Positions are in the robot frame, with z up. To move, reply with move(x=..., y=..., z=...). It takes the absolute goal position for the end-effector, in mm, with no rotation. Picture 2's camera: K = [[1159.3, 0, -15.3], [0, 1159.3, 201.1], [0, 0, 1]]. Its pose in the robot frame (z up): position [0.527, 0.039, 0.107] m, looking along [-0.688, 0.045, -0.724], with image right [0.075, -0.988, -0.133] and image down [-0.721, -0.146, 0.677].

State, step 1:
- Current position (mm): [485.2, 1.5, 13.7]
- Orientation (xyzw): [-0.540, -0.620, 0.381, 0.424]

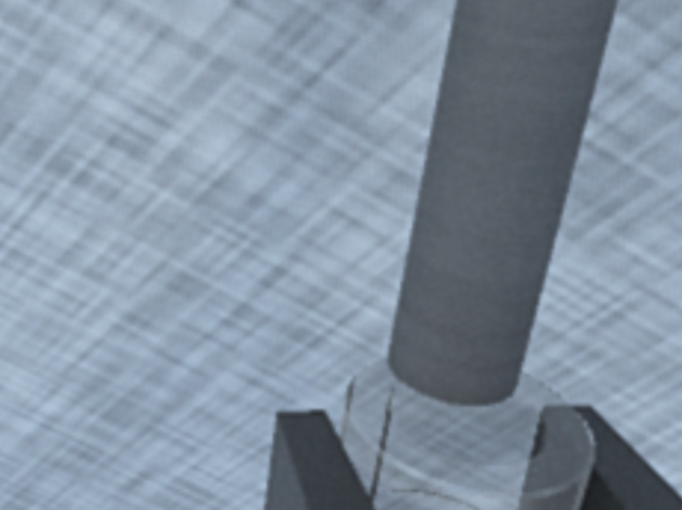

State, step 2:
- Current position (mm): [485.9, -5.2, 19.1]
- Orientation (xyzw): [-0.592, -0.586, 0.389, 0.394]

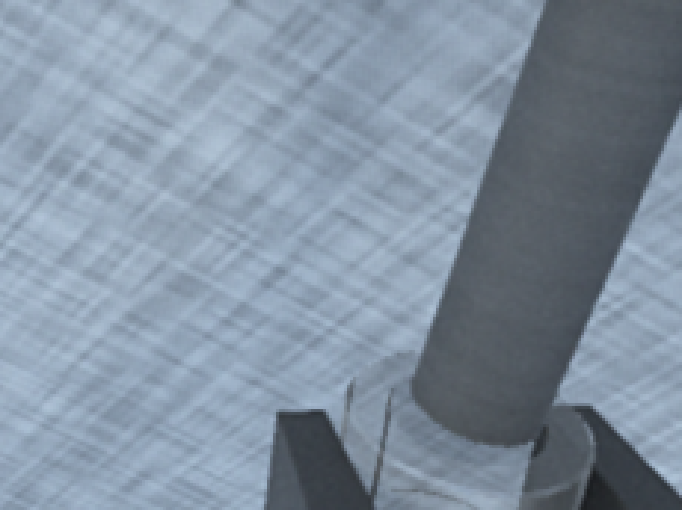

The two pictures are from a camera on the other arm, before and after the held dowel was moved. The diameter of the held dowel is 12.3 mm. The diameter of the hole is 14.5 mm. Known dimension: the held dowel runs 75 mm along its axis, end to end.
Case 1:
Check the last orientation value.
[-0.592, -0.586, 0.389, 0.394]
